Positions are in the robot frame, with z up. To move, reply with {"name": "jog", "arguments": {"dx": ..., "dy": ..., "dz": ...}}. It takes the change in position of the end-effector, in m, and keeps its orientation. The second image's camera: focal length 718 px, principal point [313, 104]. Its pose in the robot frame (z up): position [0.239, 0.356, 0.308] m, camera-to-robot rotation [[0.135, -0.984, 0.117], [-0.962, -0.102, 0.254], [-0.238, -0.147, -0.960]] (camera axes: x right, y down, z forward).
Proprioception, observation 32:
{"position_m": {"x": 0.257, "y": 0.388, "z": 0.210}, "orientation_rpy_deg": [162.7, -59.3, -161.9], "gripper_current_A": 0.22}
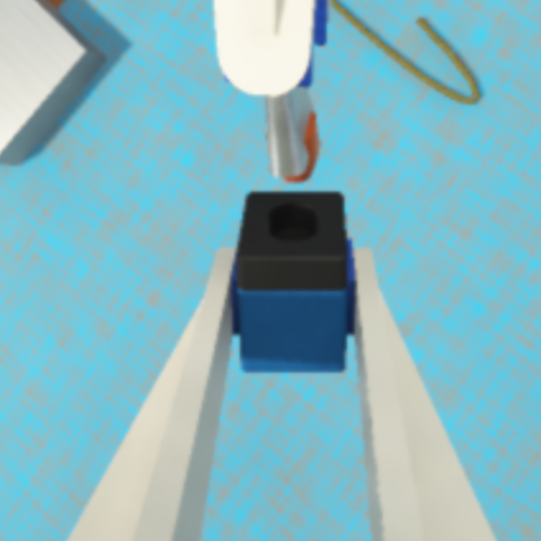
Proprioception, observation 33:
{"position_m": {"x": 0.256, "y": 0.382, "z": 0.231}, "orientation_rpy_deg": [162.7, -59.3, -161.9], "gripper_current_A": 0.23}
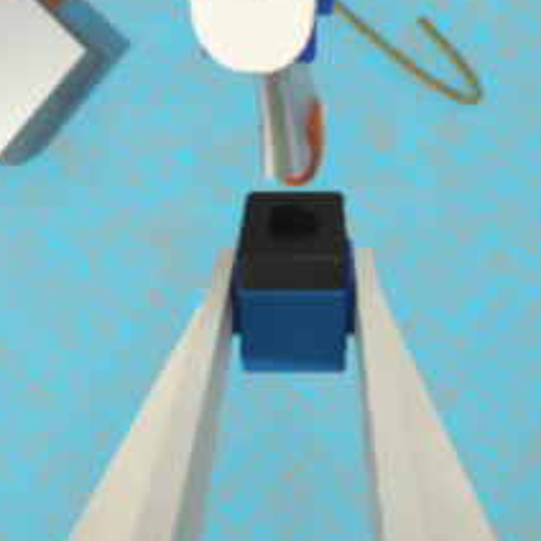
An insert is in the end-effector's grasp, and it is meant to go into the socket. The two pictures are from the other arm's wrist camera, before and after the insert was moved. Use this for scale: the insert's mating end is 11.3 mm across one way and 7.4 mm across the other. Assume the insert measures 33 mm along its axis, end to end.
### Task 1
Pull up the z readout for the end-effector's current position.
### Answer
0.231 m
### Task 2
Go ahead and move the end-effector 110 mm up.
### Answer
{"name": "jog", "arguments": {"dx": 0.000, "dy": 0.000, "dz": 0.110}}
